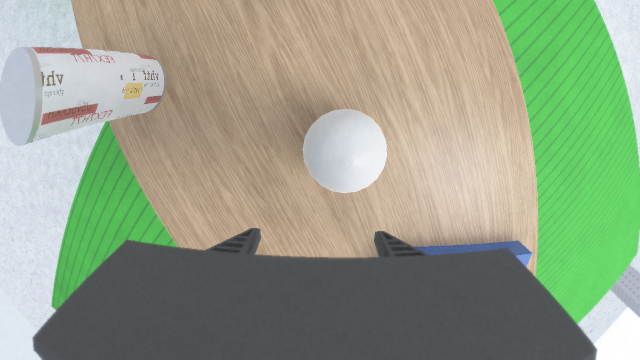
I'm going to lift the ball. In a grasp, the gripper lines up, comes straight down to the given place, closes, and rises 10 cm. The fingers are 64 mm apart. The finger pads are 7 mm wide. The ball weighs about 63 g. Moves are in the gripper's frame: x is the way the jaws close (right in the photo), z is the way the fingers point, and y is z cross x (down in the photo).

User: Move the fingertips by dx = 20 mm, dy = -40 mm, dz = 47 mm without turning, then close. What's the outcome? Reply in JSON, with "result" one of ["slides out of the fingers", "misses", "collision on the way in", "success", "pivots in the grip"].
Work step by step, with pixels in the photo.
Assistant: Open fingertips: [302, 145] and [395, 148]
Their height above the table: 36 mm
Way in: clear.
The fingers overlap it by 22 mm from their tips.
Width at the pads: 55 mm
Once gripped, the pads press on it about 15° from head-on.
Weight: about 63 g
Center of mass: [344, 150], 4 mm horizontally from the middle of where it's gripped
The pads can hold that.
Answer: {"result": "success"}
